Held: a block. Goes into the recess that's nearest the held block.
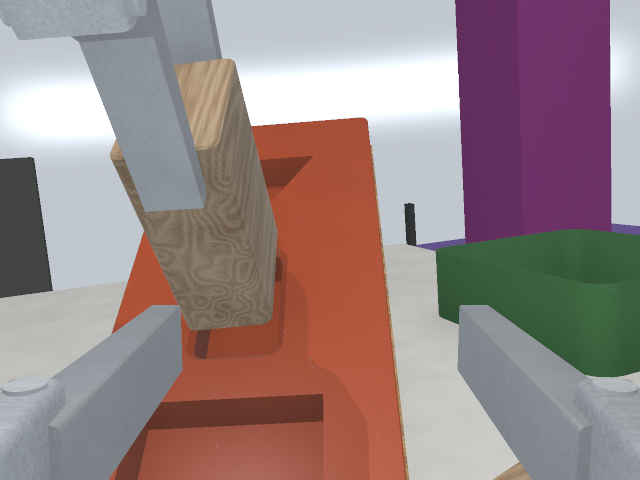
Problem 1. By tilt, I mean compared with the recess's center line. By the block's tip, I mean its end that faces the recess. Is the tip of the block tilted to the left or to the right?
The tip is tilted to the right.

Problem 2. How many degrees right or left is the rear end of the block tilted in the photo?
2° left.

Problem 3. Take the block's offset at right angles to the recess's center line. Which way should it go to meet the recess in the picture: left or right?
Left

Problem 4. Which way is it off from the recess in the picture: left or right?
Right

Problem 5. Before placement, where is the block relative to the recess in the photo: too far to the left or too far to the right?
It's too far to the right.

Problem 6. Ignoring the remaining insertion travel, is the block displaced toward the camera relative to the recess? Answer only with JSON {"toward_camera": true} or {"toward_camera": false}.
{"toward_camera": true}
